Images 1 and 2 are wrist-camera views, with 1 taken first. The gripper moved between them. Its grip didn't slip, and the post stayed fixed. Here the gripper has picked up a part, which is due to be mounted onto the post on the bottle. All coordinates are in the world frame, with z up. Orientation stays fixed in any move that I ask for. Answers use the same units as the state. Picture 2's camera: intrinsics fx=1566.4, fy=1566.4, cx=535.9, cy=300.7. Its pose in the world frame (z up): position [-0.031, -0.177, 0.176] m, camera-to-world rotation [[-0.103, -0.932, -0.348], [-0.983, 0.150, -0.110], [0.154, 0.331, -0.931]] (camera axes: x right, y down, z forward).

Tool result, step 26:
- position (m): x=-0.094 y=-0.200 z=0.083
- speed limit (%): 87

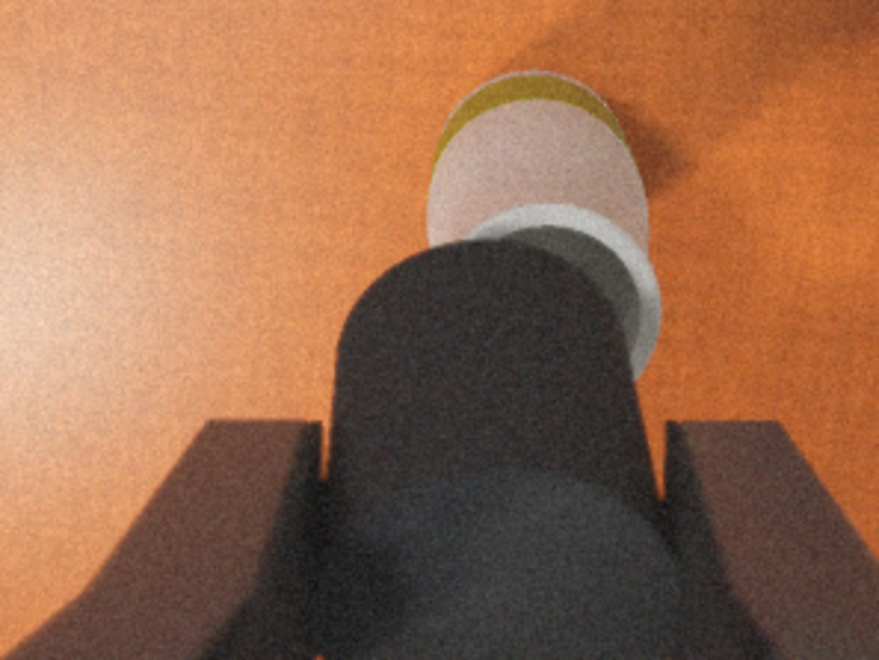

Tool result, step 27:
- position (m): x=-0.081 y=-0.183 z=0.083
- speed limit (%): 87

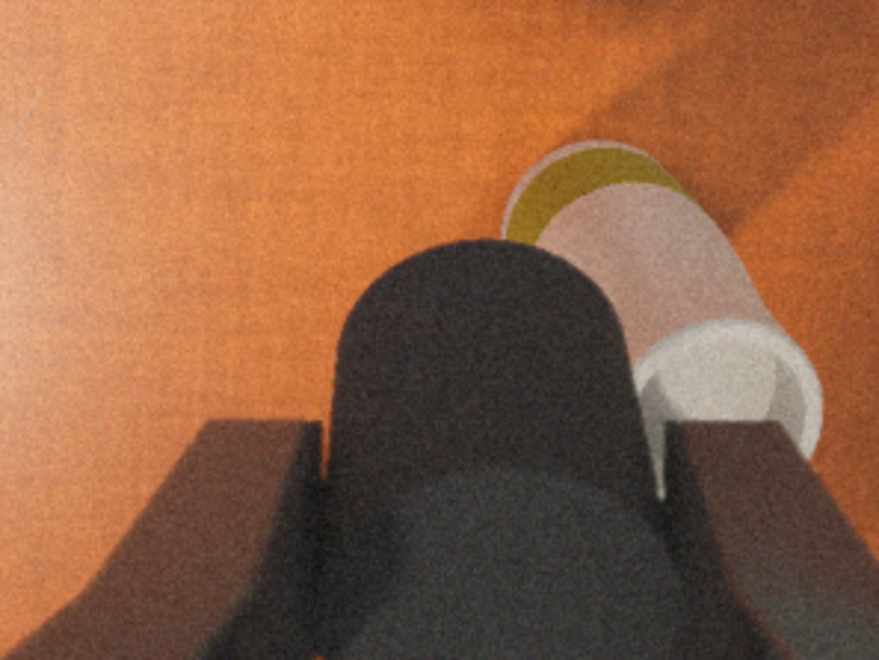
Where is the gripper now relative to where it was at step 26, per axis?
x=0.013 y=0.017 z=0.000

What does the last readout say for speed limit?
87%
